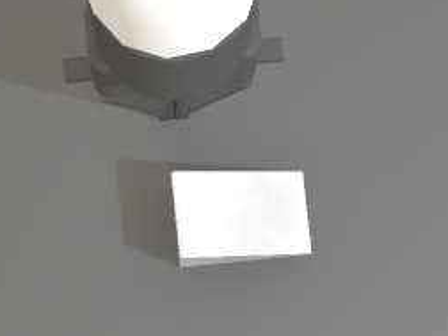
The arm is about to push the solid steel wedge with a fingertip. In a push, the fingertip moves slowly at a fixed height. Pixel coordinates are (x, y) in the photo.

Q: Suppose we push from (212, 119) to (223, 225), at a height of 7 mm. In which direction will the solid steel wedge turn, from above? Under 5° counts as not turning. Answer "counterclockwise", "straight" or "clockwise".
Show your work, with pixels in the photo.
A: In the photo, it goes mostly down.
The center of mass is at (223, 217).
The push's line passes through the center of mass.
Pushing down, through the center of mass, slides it with almost no turn.
Answer: straight
